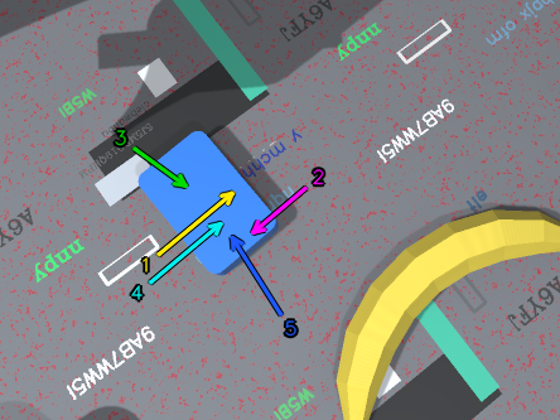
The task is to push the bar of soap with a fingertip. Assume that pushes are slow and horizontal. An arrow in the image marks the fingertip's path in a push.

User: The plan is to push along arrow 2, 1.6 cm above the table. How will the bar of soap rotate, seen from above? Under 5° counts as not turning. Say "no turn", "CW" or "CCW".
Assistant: CW
